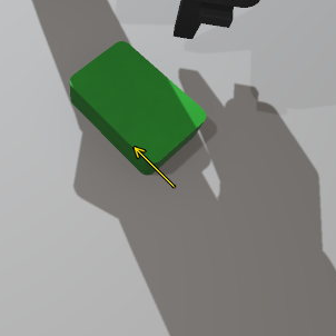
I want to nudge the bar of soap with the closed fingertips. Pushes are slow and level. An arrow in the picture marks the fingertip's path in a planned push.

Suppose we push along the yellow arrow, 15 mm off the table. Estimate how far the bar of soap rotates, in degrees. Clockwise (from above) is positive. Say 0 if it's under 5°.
16
